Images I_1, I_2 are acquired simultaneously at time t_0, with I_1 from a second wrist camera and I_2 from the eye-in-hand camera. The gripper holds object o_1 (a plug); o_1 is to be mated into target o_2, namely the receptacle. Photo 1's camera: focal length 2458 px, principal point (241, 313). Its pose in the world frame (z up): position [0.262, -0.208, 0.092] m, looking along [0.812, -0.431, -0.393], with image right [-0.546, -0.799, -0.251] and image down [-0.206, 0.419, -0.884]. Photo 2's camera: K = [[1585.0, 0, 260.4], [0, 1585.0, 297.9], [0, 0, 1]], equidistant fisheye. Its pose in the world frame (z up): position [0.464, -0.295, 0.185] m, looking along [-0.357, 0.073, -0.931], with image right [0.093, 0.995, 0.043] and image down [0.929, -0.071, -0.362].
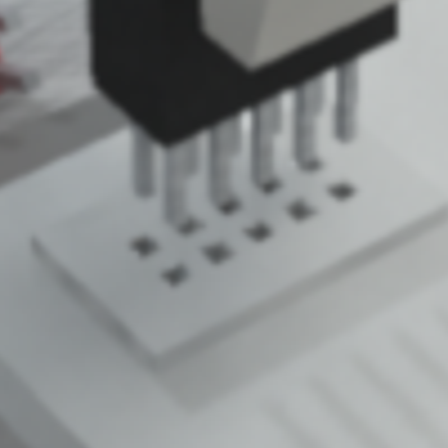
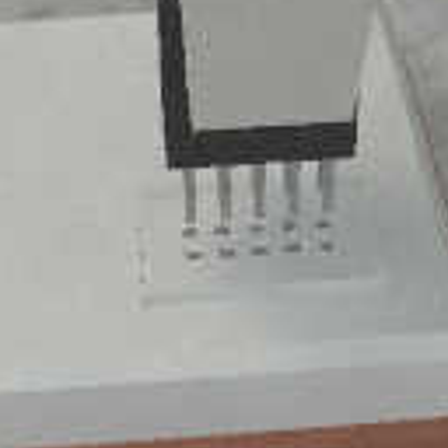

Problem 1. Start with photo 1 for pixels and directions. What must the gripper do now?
It's lined up and straight, so guide it straight in.
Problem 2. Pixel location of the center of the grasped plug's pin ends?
(245, 165)
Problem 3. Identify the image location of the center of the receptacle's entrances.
(243, 217)
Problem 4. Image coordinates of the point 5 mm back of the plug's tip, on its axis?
(246, 106)
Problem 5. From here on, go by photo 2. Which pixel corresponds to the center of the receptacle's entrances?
(258, 237)
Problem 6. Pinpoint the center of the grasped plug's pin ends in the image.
(257, 204)
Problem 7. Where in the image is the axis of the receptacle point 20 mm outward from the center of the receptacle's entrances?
(258, 83)
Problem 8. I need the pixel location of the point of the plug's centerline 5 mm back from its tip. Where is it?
(257, 166)
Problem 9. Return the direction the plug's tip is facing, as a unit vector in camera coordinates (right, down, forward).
[0.00, 0.72, 0.70]
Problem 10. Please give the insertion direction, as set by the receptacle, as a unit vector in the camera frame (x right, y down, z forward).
[0.00, 0.72, 0.70]
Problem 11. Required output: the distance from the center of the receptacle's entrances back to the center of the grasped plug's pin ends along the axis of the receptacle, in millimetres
4.6 mm
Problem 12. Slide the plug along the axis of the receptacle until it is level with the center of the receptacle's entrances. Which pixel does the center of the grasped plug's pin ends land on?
(257, 237)
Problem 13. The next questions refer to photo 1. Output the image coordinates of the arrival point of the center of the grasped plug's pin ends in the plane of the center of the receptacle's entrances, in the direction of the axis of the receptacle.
(245, 216)
